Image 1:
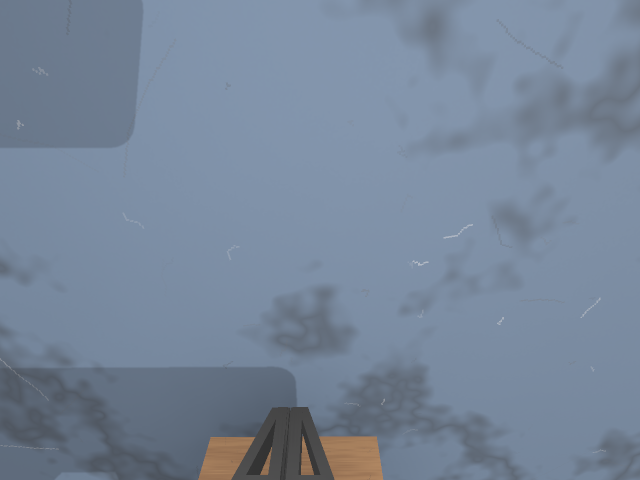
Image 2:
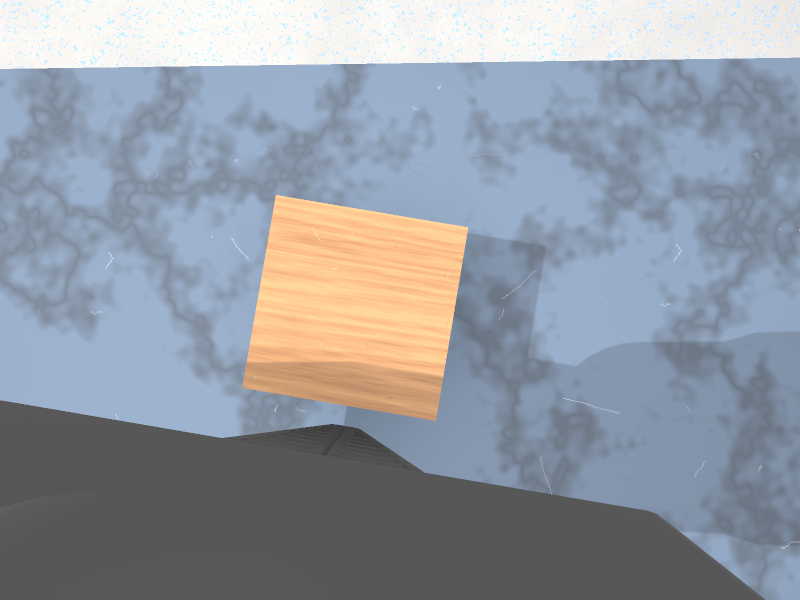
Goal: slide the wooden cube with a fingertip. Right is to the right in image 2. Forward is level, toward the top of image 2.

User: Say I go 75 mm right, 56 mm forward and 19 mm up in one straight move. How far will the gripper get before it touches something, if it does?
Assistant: About 19 mm
